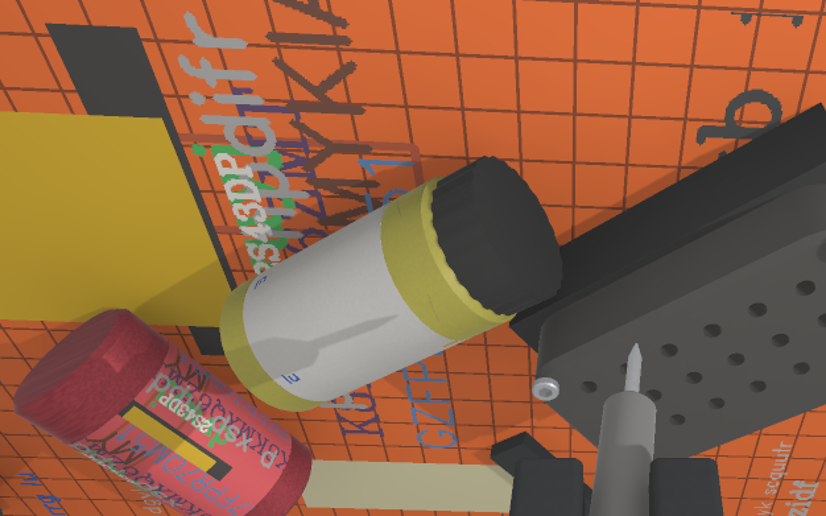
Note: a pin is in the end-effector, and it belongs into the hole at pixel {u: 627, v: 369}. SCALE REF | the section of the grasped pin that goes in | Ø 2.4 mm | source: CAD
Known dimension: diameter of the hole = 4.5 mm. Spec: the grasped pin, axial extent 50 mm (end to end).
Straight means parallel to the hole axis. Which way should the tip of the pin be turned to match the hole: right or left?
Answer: Left

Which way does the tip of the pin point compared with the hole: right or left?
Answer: Right

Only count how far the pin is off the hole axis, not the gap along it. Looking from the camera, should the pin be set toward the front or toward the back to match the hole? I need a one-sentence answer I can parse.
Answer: It should be set toward the back.

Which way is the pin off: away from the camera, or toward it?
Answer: toward

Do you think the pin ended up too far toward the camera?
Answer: Yes

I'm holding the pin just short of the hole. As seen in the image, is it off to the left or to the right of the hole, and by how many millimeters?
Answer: To the right, 1.9 mm
